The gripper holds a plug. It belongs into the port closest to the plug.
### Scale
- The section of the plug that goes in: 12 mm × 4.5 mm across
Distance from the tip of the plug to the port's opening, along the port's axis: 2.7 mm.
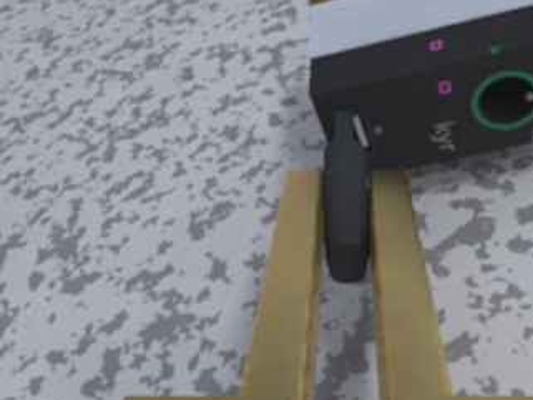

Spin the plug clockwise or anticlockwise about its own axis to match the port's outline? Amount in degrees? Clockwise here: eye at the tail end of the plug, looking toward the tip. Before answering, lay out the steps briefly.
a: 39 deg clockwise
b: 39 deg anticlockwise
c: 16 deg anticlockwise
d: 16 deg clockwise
Across its tip, its midline runs from [334, 131] to [353, 131]
Matched to the port, that would run from [334, 133] to [352, 129]
So it's rolled about 16° clockwise
Final answer: c
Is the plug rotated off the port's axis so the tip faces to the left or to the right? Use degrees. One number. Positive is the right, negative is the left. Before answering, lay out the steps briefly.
Tip at [343, 131]
30 mm back along its center line: [346, 218]
If it were straight, that would be at [344, 219]
The difference has a component of 2.5 px to the right
At about 4.75 px/mm, that's 2.5 / 4.75 = 0.5 mm
Its tail end leans asin(0.5 / 30) = 1° that way, so its tip points to the left
Final answer: -1
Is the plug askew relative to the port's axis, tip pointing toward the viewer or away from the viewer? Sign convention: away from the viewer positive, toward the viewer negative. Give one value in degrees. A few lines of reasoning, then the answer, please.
If it were straight, the plug would be seen about 38° from end-on
It's seen about 38° from end-on
Its tail end leans 38 - 38 = 0°
Final answer: 0
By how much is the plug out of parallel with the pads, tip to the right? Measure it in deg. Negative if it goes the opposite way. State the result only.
-1
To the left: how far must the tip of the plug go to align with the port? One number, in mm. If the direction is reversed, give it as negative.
-3.2
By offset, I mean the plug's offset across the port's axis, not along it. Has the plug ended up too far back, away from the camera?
No
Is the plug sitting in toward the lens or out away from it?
in
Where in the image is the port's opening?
[356, 134]
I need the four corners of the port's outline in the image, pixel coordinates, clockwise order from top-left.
[339, 117], [360, 112], [373, 151], [353, 155]
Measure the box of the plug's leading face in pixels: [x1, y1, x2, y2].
[334, 110, 353, 150]
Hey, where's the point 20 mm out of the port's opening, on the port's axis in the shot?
[358, 189]
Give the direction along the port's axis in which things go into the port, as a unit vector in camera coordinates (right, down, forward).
[-0.01, -0.67, 0.74]
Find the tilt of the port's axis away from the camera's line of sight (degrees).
38 deg
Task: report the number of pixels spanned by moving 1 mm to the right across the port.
4.1
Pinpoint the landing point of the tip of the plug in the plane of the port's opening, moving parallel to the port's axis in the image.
[343, 124]
